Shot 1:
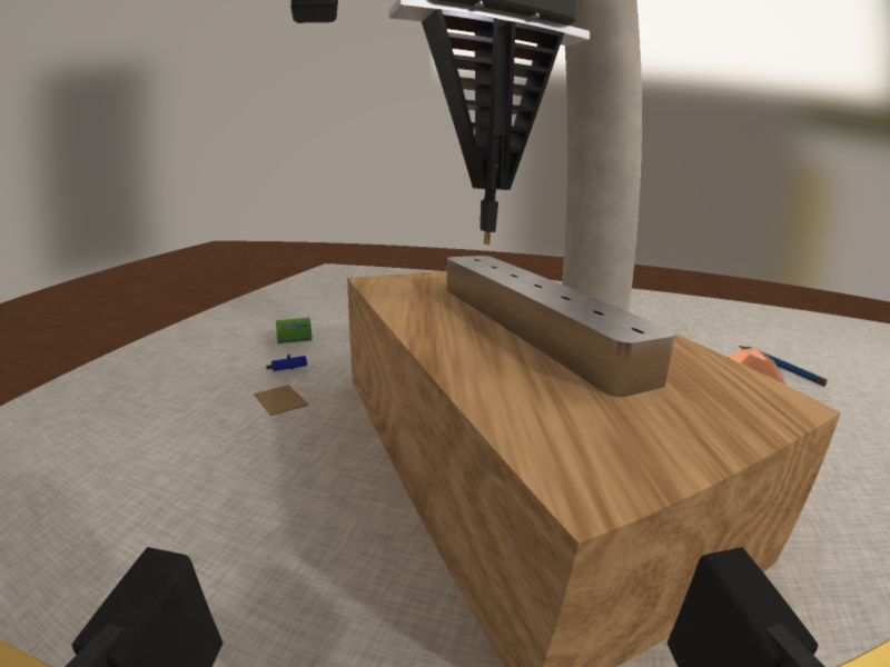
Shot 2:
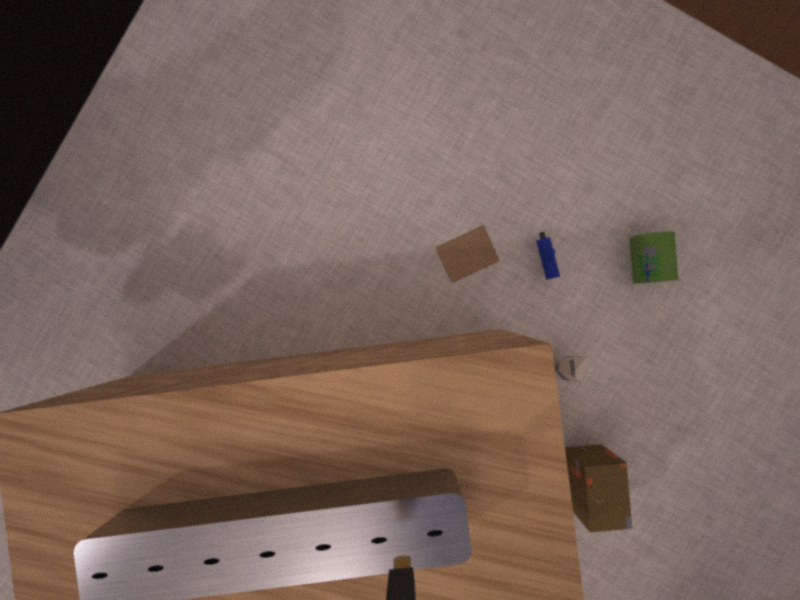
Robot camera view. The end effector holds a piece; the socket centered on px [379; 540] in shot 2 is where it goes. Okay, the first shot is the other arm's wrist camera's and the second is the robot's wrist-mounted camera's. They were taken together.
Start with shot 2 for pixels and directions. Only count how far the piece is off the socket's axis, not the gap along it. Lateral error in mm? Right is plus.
9.5 mm
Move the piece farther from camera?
Yes
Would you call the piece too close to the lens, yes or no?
Yes
